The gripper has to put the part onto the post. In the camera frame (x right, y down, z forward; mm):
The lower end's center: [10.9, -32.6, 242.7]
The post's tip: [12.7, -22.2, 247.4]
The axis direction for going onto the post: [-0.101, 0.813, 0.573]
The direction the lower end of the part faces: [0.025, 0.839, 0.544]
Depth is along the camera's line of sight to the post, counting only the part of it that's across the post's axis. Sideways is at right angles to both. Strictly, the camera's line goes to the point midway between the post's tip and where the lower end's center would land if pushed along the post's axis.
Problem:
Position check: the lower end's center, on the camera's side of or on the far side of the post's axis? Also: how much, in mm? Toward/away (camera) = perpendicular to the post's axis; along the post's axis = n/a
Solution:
far side, 1.8 mm
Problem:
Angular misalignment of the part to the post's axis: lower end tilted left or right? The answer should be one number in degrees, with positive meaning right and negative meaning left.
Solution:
7
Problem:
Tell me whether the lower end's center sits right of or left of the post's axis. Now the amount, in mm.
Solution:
left, 3.2 mm
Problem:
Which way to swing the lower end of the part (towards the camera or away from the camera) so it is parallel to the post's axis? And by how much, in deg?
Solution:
away, 1°
